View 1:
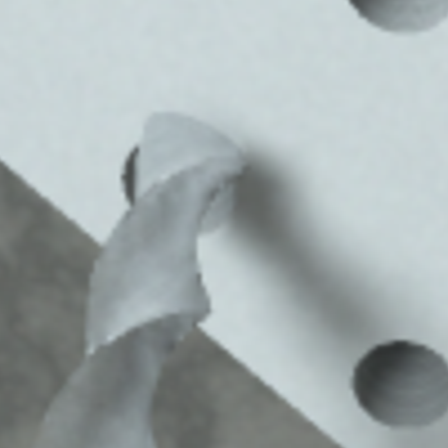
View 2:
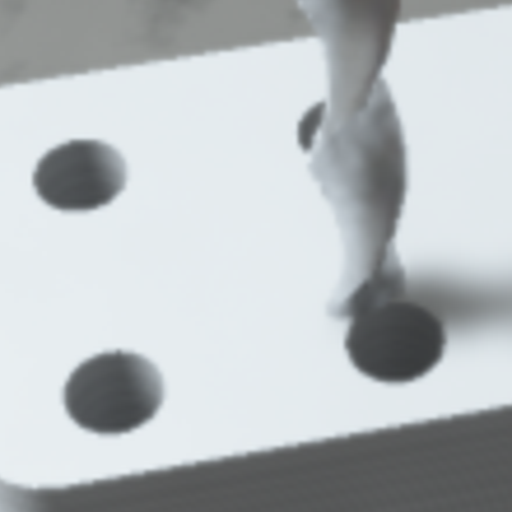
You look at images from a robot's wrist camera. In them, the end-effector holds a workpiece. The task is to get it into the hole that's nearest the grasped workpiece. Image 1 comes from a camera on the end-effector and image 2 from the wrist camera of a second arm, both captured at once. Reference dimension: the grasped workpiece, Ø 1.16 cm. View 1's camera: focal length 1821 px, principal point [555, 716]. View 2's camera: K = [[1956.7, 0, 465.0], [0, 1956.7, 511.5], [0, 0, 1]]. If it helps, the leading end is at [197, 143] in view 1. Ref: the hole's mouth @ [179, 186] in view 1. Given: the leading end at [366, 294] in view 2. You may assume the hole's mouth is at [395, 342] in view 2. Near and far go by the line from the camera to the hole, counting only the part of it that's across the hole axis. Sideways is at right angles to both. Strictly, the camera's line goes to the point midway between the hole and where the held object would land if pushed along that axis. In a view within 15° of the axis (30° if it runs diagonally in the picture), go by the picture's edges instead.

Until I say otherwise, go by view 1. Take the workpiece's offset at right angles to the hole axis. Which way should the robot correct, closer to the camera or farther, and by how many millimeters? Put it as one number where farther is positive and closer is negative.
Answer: +7 mm
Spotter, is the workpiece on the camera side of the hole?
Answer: Yes
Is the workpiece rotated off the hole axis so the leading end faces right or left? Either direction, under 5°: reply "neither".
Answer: neither
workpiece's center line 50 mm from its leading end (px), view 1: [118, 406]
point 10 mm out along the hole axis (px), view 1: [165, 231]
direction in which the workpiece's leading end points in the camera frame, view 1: [0.00, -0.69, 0.72]
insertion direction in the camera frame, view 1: [0.00, -0.69, 0.72]
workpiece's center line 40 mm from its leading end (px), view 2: [350, 70]
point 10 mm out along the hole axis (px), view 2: [393, 293]
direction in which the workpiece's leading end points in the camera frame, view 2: [0.00, 0.51, 0.86]
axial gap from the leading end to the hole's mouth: 2 mm
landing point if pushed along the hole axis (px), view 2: [366, 304]
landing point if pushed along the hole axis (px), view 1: [200, 135]
